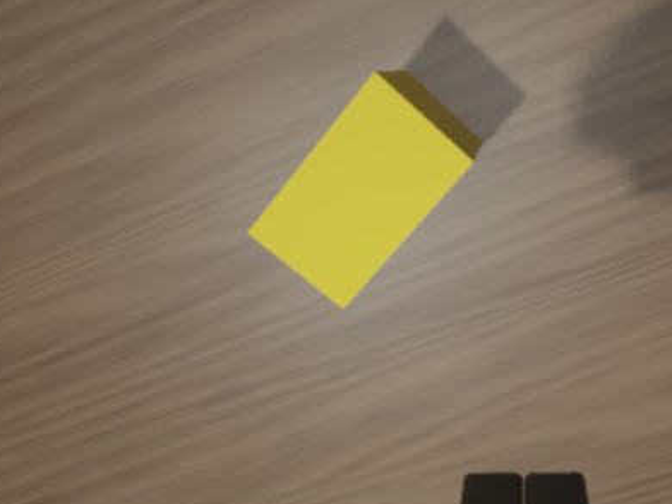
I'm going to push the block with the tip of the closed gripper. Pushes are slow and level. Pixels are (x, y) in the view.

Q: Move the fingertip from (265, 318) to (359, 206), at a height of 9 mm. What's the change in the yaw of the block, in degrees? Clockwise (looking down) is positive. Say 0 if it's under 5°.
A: 0
